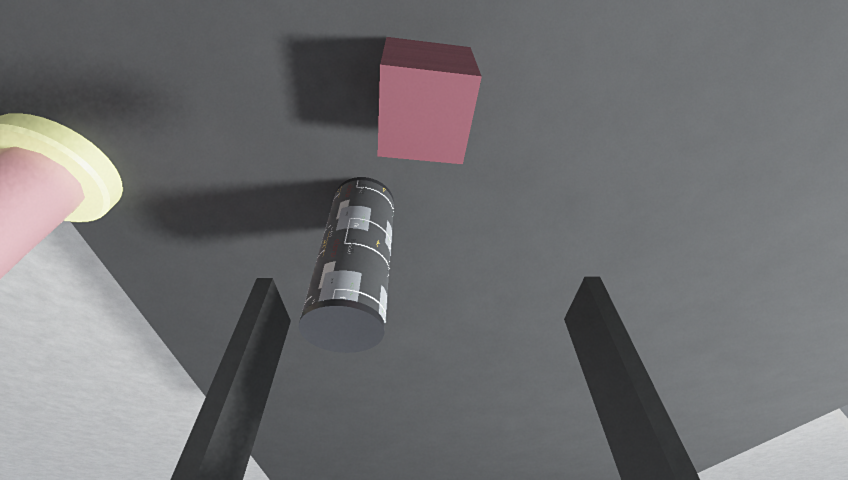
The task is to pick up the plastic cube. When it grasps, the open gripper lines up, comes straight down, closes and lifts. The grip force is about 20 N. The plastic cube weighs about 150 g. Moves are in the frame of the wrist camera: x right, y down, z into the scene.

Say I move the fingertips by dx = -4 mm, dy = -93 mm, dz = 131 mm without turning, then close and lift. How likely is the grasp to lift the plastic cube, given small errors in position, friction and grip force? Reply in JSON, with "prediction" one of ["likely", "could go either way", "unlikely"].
{"prediction": "likely"}

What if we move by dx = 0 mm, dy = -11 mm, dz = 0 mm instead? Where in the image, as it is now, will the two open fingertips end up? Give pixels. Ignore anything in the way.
[282, 267] and [573, 266]

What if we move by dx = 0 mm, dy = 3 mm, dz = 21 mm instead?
[304, 298] and [550, 297]

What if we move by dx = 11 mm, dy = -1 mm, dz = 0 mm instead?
[316, 297] and [606, 295]

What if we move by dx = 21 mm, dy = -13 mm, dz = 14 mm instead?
[355, 259] and [614, 258]
